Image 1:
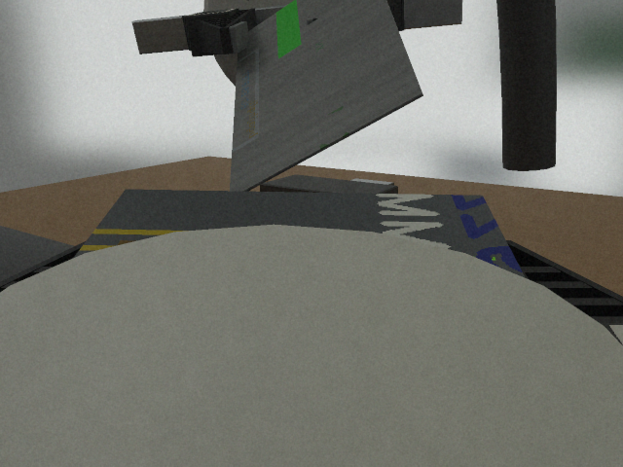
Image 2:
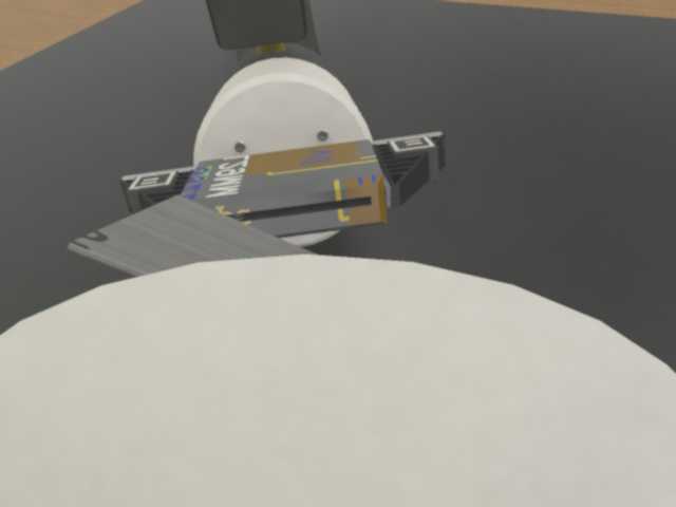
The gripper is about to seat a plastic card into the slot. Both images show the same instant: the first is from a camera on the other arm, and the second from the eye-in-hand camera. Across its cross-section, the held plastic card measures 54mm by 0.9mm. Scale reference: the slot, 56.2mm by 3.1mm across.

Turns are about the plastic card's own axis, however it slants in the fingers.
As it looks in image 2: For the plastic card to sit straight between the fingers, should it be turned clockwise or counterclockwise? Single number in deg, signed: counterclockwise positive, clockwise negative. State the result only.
25
